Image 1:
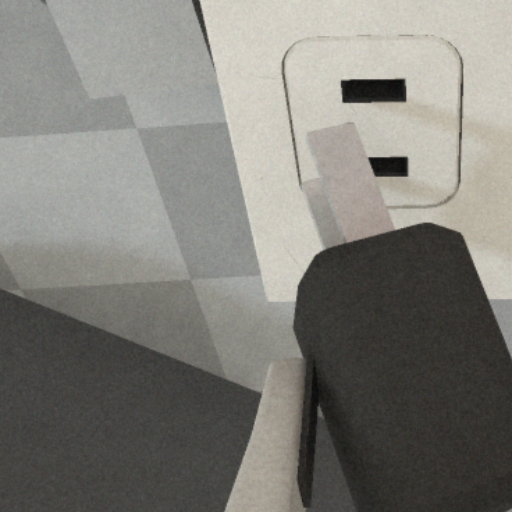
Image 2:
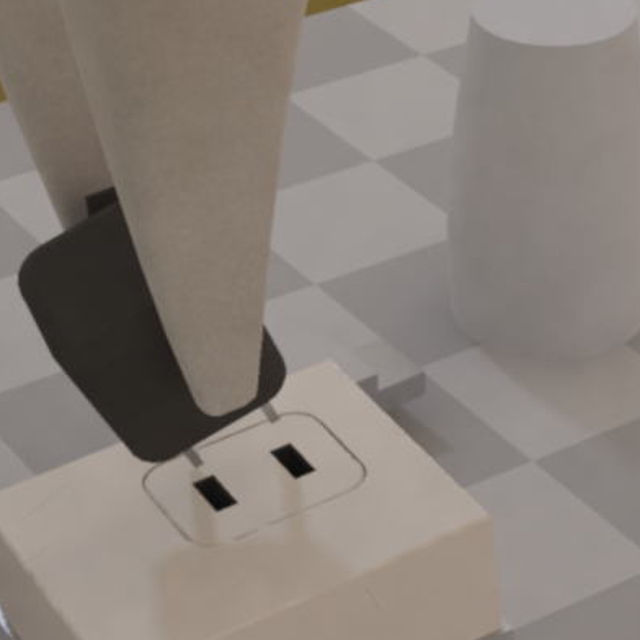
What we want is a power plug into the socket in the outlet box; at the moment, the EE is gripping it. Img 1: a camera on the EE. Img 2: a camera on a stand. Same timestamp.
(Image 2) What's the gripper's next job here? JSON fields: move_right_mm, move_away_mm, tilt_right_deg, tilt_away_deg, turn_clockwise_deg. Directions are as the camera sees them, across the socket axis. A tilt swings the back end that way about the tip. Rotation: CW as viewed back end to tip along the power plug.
{"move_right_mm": 2.3, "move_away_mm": -6.2, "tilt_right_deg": 13, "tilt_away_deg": 27, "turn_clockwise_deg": -7}
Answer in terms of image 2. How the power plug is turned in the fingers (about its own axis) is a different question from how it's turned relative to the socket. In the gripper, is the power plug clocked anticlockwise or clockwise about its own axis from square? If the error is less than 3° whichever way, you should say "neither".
clockwise
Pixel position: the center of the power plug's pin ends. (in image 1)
(325, 154)
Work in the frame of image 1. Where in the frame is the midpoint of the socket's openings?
(376, 130)
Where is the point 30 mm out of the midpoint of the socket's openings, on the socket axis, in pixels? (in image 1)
(369, 298)
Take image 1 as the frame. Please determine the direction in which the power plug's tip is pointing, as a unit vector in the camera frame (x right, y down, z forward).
[-0.34, -0.92, 0.21]
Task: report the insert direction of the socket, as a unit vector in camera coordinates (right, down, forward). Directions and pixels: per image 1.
[0.00, -0.82, 0.58]
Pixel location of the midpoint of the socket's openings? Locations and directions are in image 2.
(254, 477)
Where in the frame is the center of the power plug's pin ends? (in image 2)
(230, 428)
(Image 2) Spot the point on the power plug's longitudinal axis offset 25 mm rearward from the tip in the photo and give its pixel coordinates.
(177, 355)
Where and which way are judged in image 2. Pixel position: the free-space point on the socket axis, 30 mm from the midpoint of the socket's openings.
(227, 306)
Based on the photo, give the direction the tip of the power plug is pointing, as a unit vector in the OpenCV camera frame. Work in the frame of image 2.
[0.18, 0.46, 0.87]
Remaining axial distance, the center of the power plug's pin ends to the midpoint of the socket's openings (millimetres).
5 mm
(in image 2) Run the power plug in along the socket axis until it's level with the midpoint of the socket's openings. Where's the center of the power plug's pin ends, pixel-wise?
(234, 454)
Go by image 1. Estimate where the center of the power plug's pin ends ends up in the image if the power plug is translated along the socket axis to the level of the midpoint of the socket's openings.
(327, 131)
